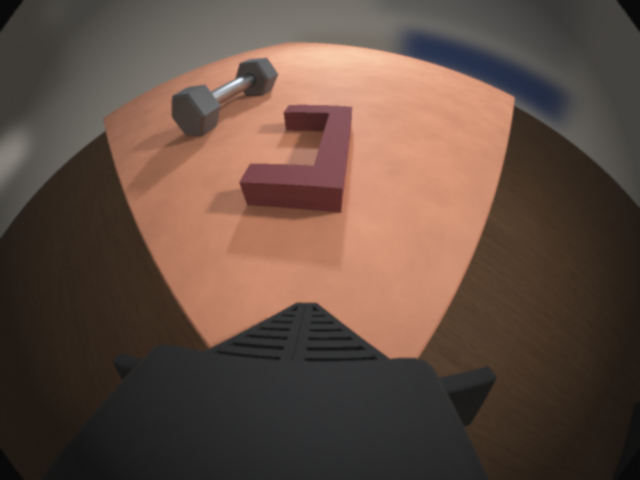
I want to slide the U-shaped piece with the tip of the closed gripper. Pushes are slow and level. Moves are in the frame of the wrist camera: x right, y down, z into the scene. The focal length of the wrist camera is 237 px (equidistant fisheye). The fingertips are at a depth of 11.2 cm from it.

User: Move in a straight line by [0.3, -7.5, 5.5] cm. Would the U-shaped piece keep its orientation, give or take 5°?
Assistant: Yes

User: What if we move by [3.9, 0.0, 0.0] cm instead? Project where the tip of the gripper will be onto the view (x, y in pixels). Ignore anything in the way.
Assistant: [385, 305]

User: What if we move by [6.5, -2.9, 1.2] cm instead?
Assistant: [423, 245]

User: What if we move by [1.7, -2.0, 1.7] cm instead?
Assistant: [338, 262]

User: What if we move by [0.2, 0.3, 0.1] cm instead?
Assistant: [311, 311]
